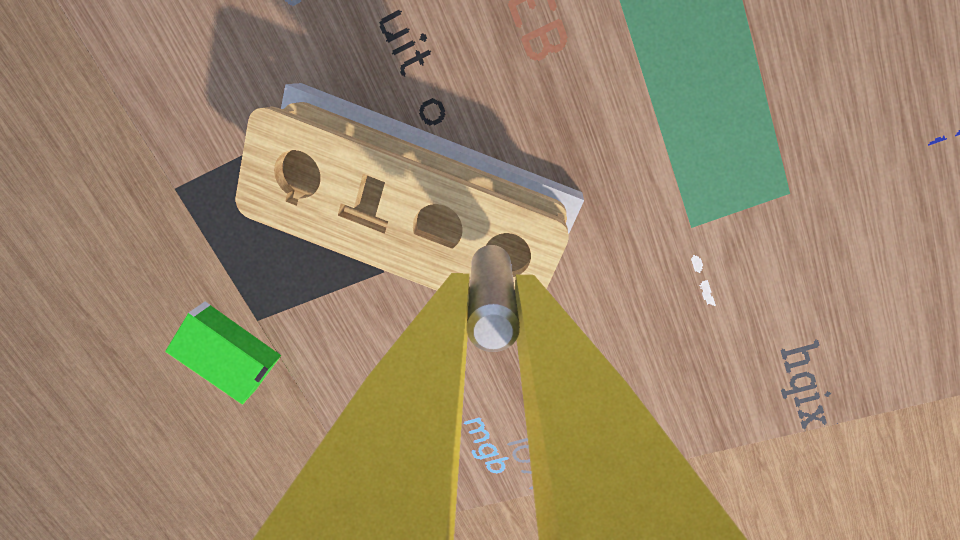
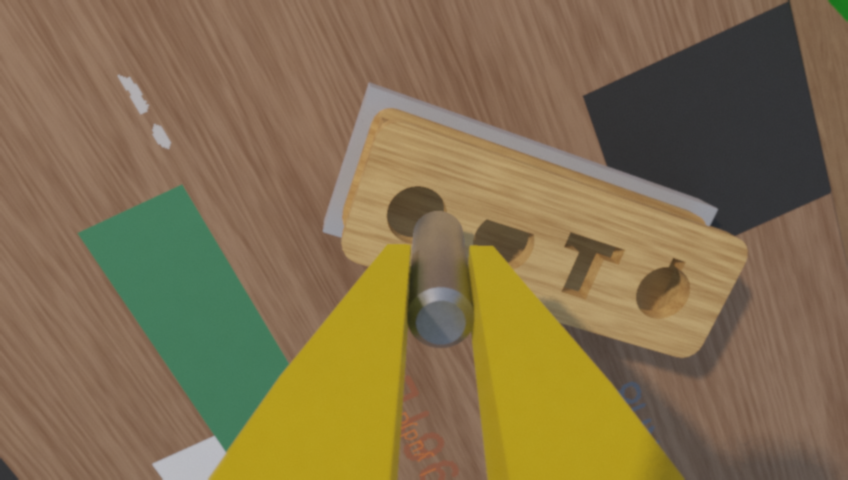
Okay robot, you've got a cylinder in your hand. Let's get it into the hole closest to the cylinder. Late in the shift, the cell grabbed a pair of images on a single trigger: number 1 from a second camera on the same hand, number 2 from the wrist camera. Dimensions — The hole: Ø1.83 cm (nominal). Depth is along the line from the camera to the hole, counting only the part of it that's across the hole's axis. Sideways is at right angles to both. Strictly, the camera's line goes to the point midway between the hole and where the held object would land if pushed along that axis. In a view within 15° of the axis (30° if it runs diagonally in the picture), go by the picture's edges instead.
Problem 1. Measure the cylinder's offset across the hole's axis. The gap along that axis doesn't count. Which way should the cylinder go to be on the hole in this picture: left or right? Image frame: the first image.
right
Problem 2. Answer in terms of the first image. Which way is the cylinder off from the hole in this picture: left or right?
left
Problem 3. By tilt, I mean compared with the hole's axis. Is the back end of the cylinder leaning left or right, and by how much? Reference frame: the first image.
Right, 6°
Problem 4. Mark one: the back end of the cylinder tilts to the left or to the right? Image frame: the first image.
right
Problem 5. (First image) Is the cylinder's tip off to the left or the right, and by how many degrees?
The left, 6°
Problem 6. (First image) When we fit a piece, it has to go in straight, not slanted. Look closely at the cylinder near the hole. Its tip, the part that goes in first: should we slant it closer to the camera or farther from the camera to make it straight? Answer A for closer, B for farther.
A
